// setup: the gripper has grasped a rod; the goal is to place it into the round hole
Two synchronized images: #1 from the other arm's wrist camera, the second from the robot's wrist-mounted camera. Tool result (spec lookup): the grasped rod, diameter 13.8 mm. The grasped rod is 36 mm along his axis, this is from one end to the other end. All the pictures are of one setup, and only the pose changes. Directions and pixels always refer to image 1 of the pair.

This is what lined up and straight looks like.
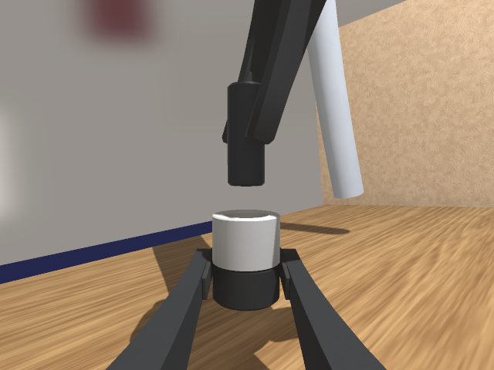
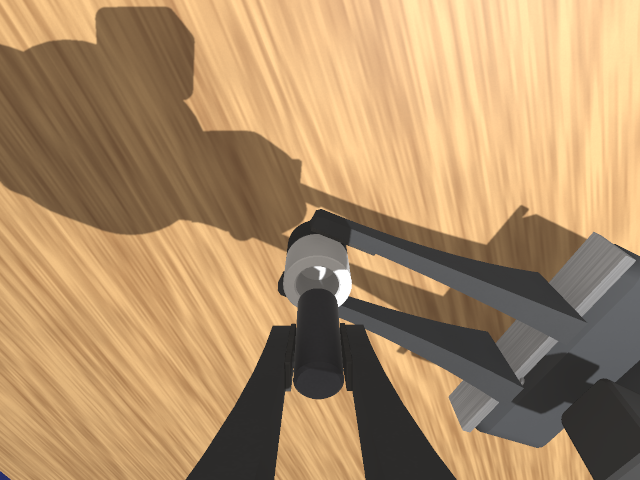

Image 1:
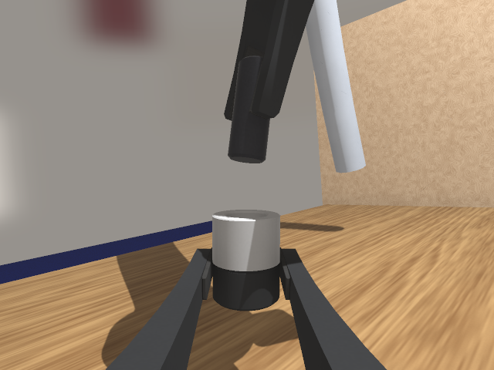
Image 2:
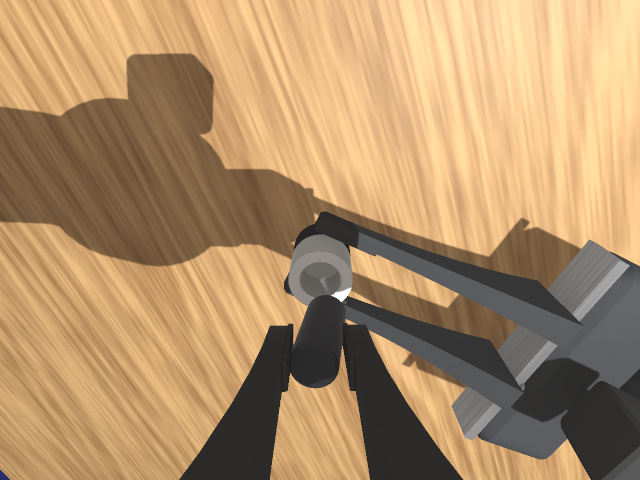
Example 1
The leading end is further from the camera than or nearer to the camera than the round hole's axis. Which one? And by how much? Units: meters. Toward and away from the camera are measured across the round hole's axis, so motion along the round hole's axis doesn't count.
0.0029 m nearer

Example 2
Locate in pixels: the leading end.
[246, 160]

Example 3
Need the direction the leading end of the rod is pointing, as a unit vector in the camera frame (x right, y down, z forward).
[-0.11, 0.99, -0.09]

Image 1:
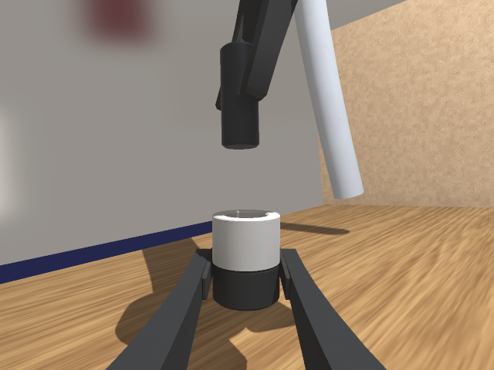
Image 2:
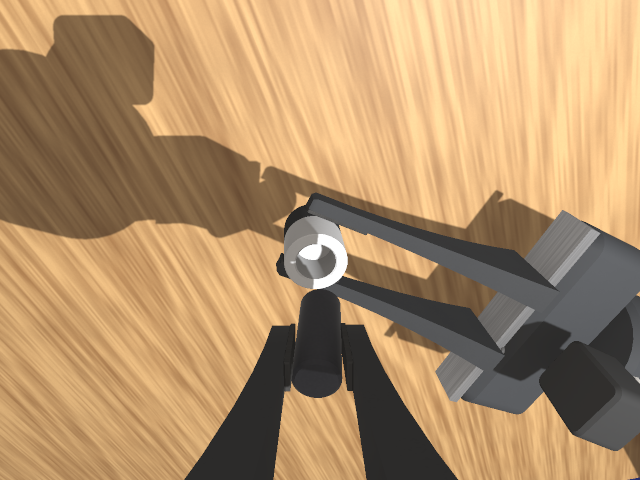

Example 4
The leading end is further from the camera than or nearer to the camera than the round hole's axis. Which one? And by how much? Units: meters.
0.0009 m nearer

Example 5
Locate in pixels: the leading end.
[240, 147]

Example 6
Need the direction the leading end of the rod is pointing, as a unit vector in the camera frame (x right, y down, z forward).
[0.02, 1.00, -0.04]
